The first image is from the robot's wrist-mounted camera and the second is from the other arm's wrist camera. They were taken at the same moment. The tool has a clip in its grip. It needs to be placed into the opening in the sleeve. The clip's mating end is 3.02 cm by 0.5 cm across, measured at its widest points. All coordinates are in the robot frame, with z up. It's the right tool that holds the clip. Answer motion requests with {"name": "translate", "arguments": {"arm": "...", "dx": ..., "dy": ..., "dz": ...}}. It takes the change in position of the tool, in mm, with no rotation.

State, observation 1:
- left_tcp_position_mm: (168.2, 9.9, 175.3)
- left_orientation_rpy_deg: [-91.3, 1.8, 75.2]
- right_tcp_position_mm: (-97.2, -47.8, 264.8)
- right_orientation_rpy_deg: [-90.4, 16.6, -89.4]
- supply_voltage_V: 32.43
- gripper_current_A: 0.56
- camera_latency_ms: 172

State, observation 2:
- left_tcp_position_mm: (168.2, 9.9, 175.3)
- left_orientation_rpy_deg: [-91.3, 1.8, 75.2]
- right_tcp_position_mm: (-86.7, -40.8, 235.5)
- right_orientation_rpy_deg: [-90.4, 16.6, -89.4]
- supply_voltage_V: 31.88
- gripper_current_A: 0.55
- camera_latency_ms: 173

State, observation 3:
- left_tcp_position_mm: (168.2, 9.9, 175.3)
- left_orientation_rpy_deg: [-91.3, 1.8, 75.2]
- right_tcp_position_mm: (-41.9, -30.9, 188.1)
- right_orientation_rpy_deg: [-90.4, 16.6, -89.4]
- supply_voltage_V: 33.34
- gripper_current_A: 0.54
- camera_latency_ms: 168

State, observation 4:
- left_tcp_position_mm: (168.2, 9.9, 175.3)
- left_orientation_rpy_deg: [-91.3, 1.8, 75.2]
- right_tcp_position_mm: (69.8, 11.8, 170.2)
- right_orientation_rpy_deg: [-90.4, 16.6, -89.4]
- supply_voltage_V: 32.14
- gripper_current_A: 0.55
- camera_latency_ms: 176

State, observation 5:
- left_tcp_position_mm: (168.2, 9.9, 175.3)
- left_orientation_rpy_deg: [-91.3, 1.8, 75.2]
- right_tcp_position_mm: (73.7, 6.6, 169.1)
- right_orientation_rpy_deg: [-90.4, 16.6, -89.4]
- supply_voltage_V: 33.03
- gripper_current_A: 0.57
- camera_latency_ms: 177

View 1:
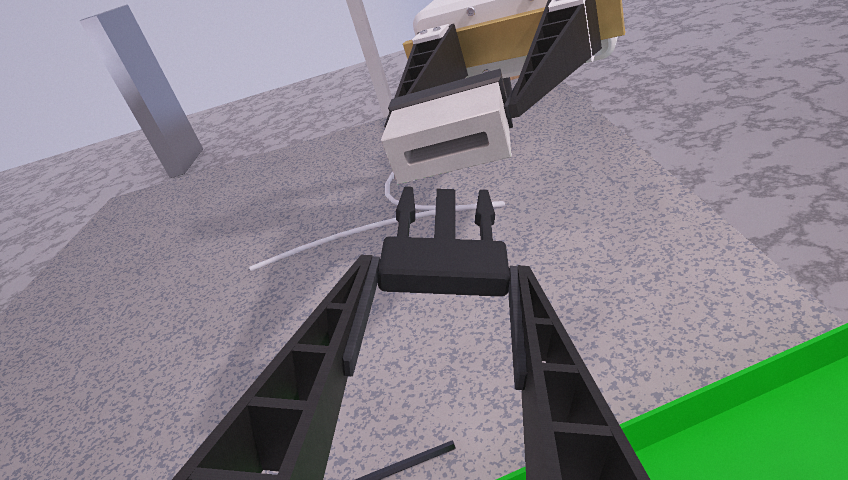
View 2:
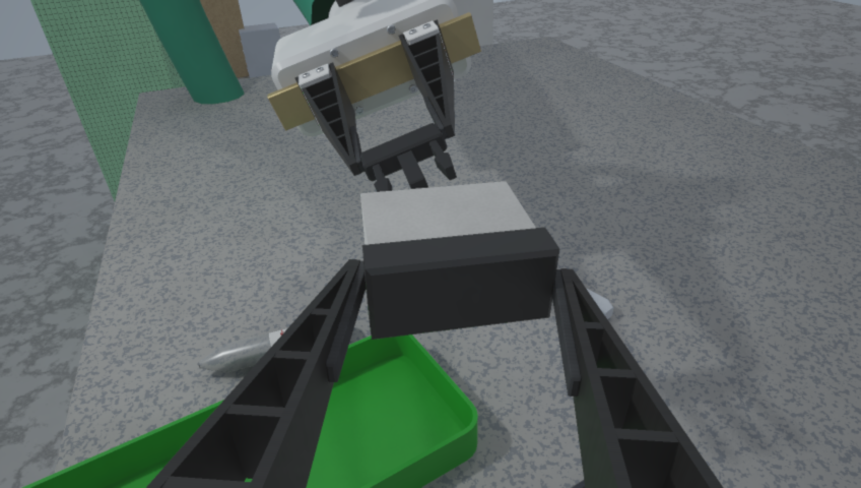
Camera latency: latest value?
177 ms

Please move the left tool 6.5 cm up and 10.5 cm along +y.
{"name": "translate", "arguments": {"arm": "left", "dx": 0.0, "dy": 105.0, "dz": 65.0}}
